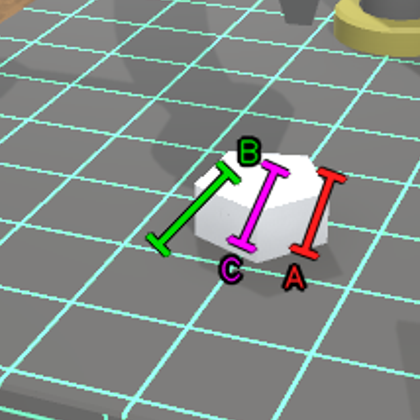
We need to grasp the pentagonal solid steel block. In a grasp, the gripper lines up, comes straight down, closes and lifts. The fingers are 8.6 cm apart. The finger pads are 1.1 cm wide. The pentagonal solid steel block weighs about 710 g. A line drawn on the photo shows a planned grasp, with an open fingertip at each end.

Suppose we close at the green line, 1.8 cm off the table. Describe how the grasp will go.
A finger hits the pentagonal solid steel block on the way in.
